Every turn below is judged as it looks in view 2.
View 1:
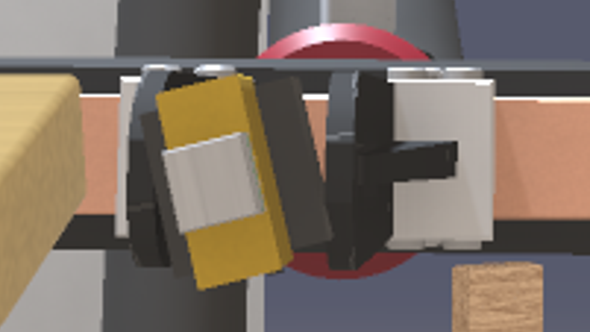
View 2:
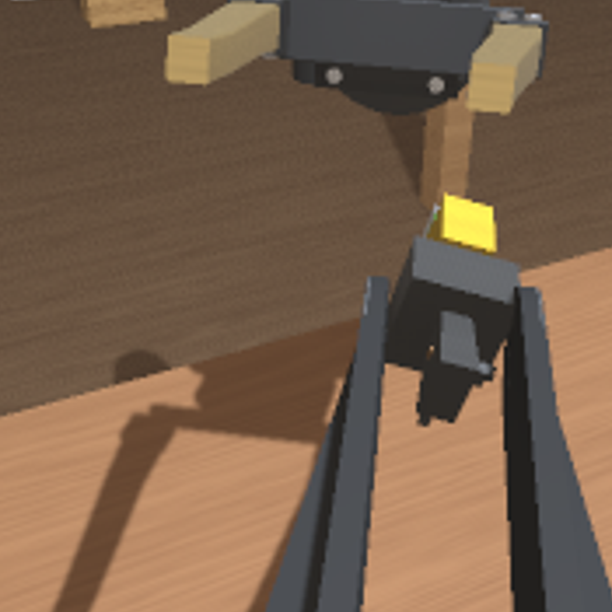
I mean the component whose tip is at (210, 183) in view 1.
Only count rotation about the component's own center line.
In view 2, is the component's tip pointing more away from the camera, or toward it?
Away
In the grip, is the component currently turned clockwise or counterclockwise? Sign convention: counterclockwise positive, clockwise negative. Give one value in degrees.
-14.3
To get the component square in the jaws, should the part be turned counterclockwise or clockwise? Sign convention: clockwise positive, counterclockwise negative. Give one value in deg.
-14.3
